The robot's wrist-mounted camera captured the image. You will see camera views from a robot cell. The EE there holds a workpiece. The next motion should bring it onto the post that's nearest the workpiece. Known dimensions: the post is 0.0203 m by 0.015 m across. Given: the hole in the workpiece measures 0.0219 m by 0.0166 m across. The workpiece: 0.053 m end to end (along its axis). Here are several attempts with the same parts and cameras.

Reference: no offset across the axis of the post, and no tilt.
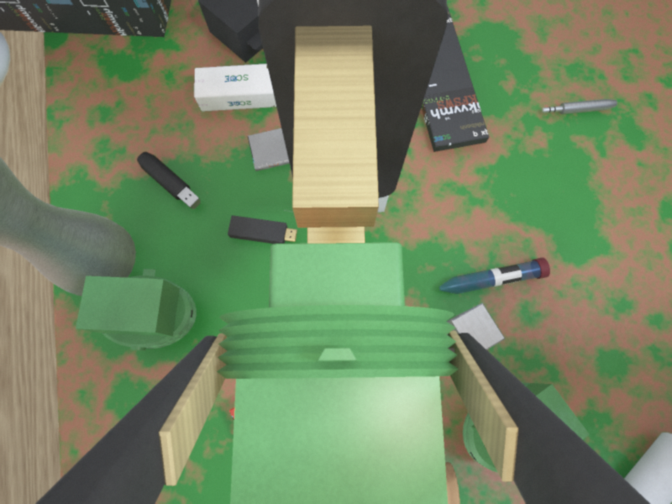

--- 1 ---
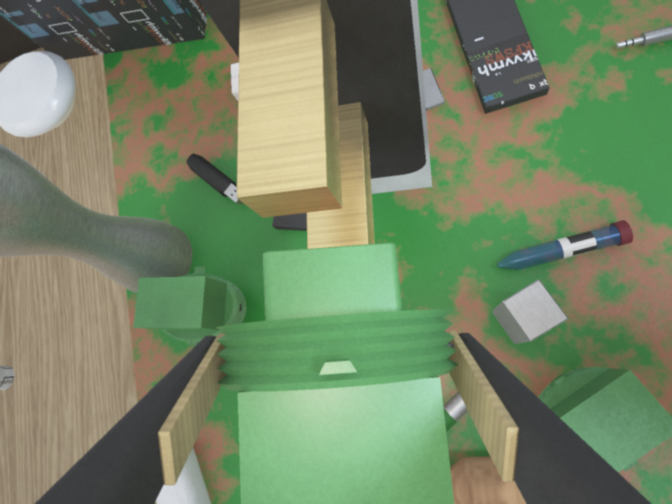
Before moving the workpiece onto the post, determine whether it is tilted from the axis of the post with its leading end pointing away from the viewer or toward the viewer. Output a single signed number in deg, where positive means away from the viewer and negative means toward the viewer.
-2
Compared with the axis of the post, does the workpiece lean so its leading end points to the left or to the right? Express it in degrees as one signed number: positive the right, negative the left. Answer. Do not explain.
-2
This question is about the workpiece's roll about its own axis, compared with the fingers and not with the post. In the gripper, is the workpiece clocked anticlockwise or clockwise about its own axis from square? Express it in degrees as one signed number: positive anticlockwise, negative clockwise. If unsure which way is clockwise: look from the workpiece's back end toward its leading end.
0
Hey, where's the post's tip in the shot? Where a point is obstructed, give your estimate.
[292, 203]
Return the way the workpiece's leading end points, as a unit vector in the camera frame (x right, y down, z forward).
[-0.07, -0.98, 0.19]

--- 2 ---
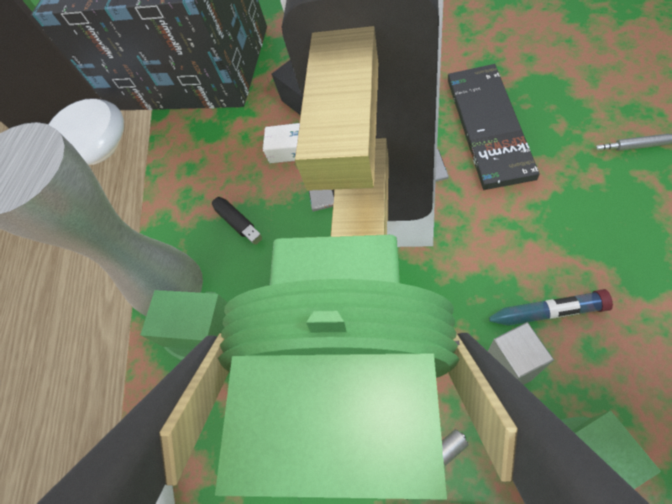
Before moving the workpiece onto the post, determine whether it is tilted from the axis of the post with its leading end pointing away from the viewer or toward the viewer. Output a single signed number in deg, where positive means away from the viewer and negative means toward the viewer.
2
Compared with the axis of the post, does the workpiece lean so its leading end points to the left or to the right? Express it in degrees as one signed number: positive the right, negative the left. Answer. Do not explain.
-3
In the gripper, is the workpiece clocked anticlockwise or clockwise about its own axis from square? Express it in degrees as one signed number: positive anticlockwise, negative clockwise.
5
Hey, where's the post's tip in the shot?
[335, 174]
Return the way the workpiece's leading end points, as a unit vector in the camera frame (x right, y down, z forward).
[0.01, -0.88, 0.47]
